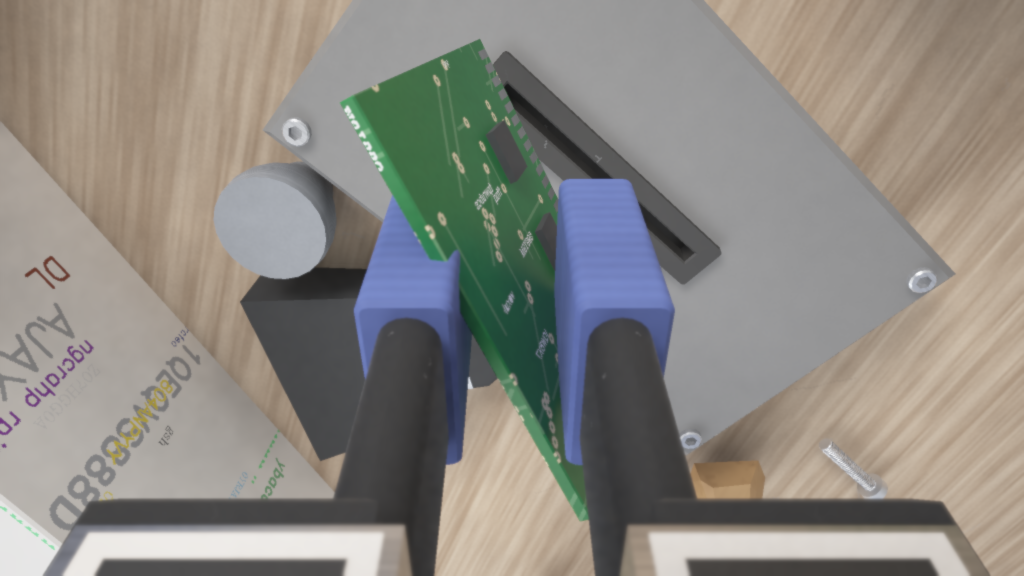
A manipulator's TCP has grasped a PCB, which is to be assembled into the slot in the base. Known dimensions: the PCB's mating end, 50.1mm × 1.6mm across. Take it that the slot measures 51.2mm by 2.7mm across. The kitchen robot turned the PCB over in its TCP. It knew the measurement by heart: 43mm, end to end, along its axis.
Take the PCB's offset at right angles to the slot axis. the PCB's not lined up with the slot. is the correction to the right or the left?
to the right
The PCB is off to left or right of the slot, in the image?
Left
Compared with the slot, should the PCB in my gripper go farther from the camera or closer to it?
It should go farther from the camera.
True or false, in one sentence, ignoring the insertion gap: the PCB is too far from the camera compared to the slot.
False, it is not too far from the camera.
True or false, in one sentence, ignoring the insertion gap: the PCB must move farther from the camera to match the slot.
True, it must move farther from the camera.
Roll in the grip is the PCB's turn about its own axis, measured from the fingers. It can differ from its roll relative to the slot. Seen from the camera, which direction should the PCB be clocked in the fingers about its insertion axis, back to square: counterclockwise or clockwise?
clockwise
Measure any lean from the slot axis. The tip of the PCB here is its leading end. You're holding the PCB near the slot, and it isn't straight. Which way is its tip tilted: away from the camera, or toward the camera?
away
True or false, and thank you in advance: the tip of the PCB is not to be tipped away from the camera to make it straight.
True
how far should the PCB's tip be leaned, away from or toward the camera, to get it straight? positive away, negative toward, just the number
-5.1°
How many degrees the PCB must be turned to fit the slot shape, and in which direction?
20.7° counterclockwise
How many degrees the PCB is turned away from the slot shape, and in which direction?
20.7° clockwise
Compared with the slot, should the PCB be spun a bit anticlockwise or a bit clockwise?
anticlockwise
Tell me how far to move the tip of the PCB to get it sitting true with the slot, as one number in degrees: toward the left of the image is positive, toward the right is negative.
8.5°
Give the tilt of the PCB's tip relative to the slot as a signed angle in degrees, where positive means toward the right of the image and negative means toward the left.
+8.5°
